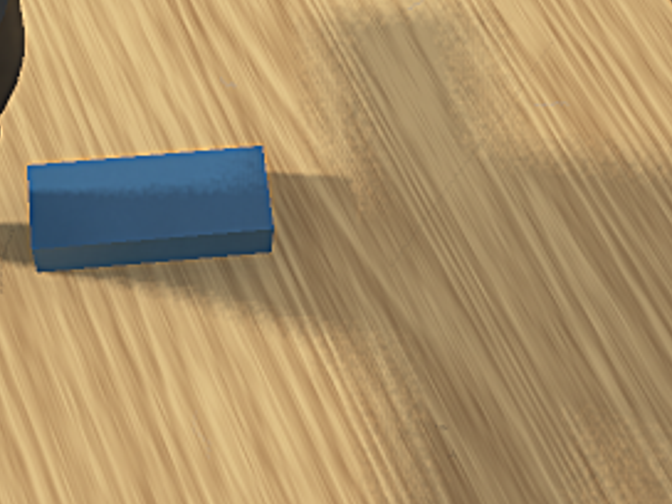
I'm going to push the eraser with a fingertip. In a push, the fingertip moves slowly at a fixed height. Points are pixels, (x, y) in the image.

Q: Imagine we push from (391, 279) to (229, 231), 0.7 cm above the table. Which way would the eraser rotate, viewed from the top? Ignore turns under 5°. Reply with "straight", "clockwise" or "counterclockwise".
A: straight
